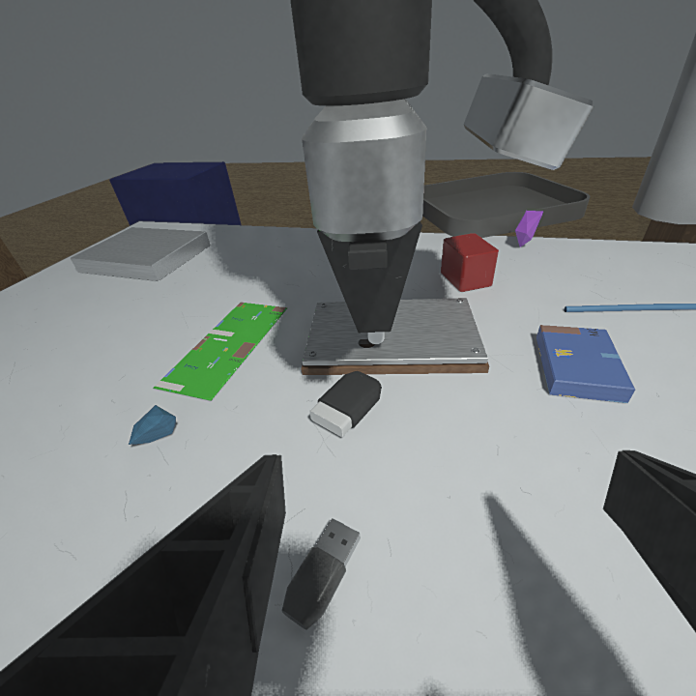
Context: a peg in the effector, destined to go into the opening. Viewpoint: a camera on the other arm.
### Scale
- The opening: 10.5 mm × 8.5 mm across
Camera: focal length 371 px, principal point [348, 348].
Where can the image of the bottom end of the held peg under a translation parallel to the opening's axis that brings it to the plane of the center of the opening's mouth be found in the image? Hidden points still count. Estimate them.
[376, 342]

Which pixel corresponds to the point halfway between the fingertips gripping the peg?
[374, 322]

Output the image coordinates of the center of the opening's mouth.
[367, 342]

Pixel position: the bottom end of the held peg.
[376, 337]

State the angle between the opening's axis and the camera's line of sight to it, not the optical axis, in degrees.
52

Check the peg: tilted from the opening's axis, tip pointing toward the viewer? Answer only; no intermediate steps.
no

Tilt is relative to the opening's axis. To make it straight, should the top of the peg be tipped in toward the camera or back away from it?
It should be tipped 18 degrees back away from the camera.

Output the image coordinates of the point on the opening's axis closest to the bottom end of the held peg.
[366, 337]

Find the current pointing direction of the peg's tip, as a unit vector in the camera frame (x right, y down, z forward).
[0.08, 0.55, 0.83]

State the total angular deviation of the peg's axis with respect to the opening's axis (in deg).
18
